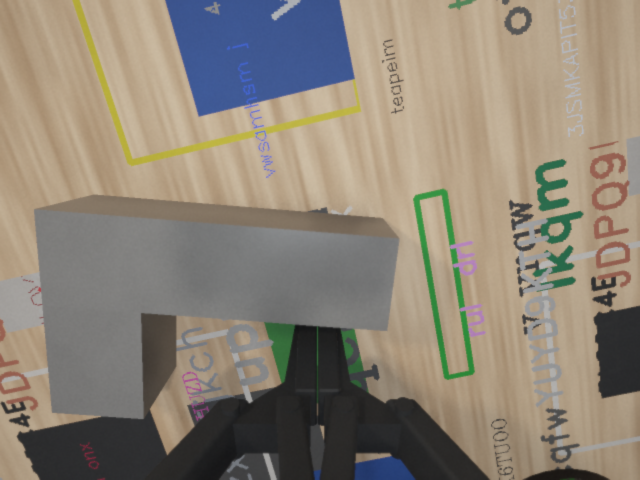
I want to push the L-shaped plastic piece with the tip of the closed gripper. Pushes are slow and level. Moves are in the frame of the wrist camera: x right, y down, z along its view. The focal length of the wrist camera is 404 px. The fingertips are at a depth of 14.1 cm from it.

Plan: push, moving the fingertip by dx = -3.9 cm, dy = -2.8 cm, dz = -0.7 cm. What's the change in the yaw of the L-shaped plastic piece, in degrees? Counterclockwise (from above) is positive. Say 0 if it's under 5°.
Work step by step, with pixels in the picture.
The push goes from (317, 330) to (198, 249).
In the picture, it goes mostly left.
The center of mass is at (199, 280). Projected to the push's height, it's at (205, 272).
The push's line passes above the center of mass.
Pushing left, above the center of mass, turns it counterclockwise.
Answer: 24

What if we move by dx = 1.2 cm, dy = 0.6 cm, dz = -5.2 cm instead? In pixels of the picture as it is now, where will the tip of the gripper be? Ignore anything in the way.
(368, 413)
